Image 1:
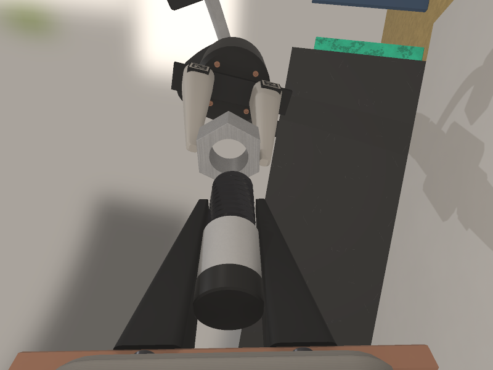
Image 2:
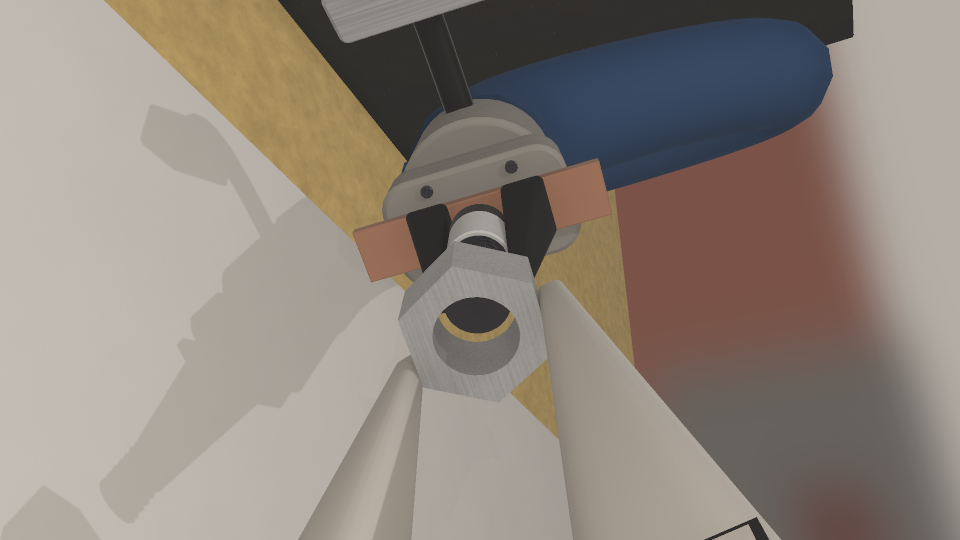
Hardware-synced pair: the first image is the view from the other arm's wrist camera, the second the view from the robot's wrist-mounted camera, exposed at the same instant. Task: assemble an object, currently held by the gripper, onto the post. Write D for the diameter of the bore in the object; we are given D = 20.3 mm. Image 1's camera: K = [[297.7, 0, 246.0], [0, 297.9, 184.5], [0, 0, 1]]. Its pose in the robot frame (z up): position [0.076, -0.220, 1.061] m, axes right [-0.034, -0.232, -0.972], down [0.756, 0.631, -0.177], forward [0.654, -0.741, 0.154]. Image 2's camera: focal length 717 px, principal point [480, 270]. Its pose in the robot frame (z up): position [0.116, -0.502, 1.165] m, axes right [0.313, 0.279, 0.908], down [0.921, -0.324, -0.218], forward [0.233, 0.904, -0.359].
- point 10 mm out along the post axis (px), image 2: [476, 318]
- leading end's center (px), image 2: [476, 306]
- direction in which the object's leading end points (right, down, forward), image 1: [0.03, 0.55, -0.83]
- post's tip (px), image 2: [477, 303]
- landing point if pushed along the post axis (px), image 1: [227, 175]
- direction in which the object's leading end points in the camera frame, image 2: [0.00, -0.37, 0.93]
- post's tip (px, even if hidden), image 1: [232, 187]
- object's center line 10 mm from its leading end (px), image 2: [476, 323]
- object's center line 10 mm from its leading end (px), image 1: [229, 148]
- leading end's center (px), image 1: [228, 157]
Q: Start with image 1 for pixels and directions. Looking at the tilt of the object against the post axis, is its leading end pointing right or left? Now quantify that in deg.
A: 0 deg
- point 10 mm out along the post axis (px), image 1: [232, 175]
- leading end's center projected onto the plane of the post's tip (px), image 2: [477, 280]
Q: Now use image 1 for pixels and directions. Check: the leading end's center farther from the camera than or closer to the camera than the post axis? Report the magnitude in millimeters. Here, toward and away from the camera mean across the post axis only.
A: 6.4 mm closer
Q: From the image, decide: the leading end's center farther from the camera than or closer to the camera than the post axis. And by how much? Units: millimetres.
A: 6.4 mm closer
